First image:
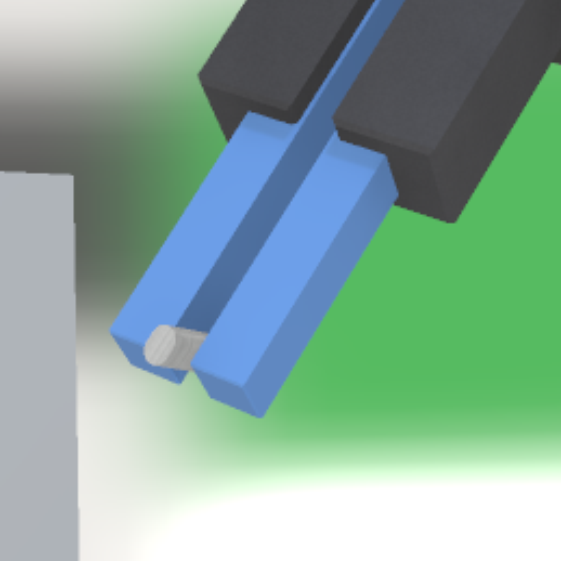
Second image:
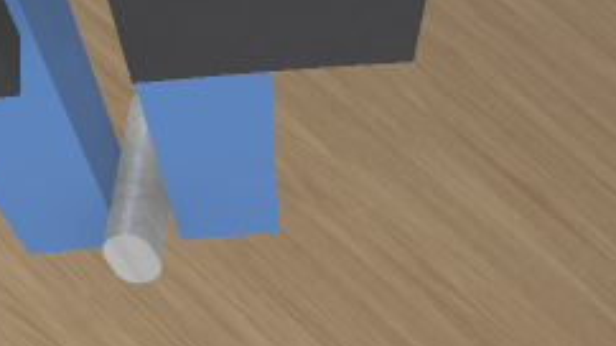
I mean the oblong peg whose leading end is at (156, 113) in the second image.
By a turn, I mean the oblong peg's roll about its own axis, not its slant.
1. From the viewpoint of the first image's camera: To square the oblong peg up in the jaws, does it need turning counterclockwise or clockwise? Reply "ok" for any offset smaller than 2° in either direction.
counterclockwise
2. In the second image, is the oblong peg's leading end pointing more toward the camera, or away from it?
away
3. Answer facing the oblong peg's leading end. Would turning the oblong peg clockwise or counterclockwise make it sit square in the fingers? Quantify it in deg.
counterclockwise, 18°
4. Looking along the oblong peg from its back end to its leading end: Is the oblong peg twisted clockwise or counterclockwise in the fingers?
counterclockwise
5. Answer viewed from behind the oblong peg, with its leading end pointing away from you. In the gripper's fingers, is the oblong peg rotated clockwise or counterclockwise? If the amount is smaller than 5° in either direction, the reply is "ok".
counterclockwise
